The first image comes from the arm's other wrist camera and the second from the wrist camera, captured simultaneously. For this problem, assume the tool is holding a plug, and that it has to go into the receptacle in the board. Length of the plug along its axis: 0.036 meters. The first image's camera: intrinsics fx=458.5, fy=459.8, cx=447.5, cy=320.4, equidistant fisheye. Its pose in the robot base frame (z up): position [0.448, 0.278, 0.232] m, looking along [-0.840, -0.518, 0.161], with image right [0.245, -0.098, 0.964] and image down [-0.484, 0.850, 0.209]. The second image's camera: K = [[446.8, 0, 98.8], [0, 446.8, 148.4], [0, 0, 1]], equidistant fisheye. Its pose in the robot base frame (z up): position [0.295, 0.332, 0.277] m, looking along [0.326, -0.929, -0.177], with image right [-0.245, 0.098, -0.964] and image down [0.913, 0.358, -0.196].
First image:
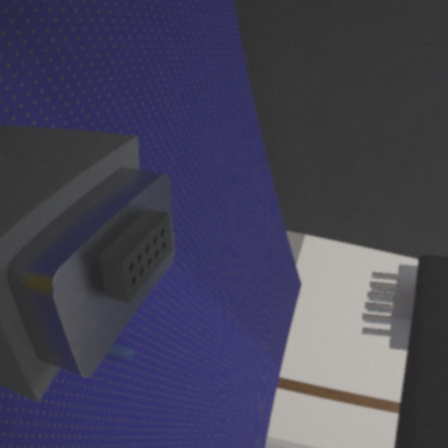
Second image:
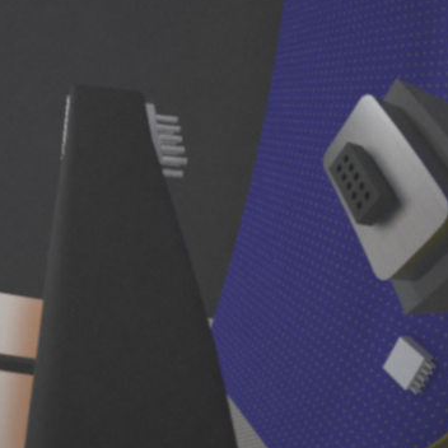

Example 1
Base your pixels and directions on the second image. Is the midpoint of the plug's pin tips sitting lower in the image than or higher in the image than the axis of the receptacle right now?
lower
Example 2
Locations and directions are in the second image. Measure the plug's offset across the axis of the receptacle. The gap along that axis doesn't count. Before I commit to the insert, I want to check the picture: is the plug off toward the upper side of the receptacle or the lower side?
It's off toward the lower side in the picture.
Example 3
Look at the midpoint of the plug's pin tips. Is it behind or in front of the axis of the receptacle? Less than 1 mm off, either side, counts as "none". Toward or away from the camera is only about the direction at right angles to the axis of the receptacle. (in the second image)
none
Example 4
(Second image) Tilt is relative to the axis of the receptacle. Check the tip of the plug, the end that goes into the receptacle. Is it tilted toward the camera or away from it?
Toward the camera
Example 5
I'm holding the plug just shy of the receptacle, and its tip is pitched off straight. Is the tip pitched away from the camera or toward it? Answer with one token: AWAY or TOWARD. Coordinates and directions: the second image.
TOWARD
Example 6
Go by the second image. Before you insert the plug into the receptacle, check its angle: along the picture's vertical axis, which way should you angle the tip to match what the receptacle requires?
Down
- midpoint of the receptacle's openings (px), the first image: (149, 256)
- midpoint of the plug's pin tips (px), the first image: (367, 301)
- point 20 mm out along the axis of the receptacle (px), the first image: (202, 267)
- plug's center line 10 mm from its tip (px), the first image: (400, 304)
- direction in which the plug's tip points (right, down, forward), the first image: [-0.99, -0.10, -0.08]
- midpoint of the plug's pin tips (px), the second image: (179, 145)
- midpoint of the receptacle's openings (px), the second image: (352, 181)
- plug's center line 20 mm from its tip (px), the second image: (116, 139)
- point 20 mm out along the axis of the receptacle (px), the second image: (313, 172)
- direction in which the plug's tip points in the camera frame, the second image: [0.99, 0.10, 0.08]
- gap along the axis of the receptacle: 73.2 mm
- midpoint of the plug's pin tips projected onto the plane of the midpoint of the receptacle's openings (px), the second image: (351, 184)
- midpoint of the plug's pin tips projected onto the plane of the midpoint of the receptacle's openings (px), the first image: (148, 253)
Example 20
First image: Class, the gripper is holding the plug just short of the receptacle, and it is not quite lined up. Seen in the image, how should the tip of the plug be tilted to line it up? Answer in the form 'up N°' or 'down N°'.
up 6.7°
